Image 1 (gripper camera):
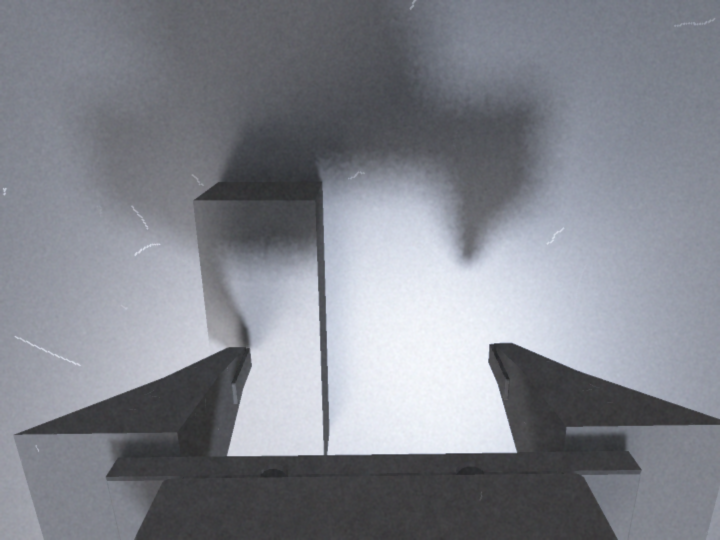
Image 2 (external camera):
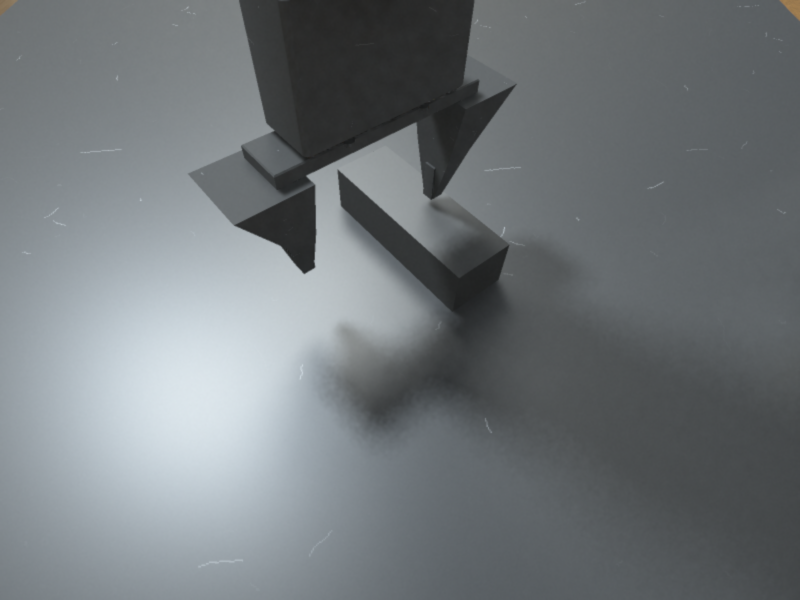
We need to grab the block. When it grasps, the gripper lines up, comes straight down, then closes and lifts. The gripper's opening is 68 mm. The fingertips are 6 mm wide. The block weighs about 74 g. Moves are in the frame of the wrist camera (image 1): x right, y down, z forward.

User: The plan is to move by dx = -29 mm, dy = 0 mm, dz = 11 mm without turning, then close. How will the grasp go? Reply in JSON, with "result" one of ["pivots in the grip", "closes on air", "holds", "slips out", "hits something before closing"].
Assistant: {"result": "holds"}

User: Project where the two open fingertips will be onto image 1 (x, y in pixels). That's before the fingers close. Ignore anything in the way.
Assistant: (164, 351) and (385, 348)

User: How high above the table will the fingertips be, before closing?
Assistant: 22 mm
